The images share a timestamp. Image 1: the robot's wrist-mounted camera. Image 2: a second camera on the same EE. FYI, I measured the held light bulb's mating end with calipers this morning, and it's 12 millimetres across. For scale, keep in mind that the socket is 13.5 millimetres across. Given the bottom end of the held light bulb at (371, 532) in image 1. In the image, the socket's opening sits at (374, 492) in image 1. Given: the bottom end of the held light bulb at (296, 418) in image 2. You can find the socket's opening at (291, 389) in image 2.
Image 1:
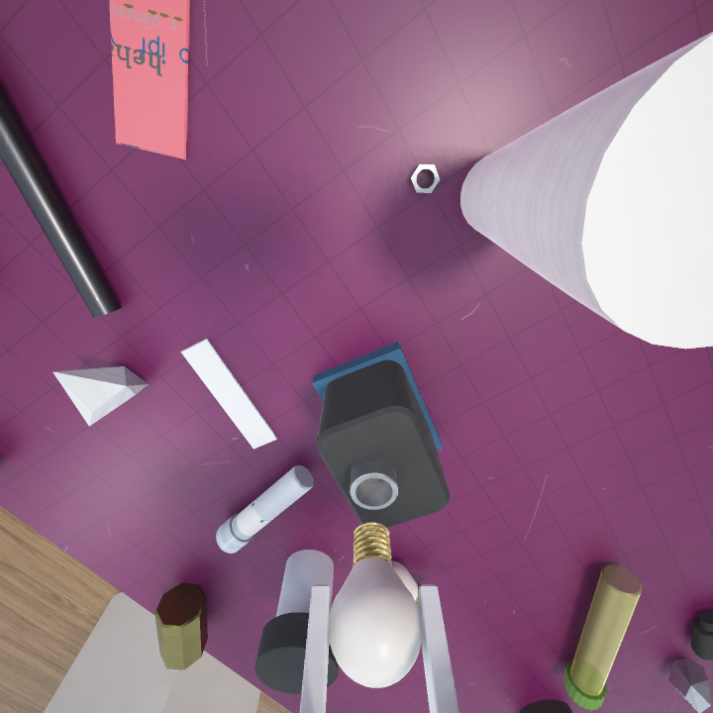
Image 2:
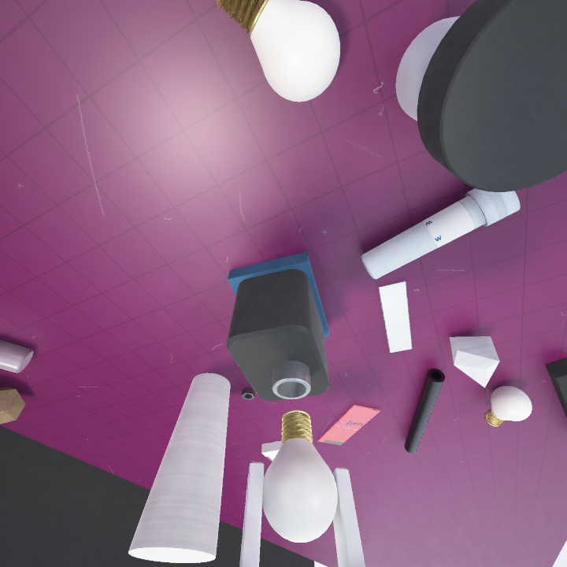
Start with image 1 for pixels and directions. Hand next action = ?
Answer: Swing the held light bulb's tail end 8 degrees toward the viewer, pivoting on its leading end. Move the held light bulb 2 mm to the right and 3 mm toward the viewer. Then guide it straight in.
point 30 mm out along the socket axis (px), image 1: (378, 570)
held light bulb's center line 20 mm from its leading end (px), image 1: (373, 597)
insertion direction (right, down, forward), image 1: [0.00, -0.41, 0.91]
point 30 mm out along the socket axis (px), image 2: (292, 463)
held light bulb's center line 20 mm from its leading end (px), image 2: (298, 470)
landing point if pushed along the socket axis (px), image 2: (295, 386)
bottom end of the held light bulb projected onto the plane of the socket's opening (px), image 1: (370, 499)
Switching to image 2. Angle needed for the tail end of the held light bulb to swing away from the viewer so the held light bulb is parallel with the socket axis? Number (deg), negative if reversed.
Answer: +8
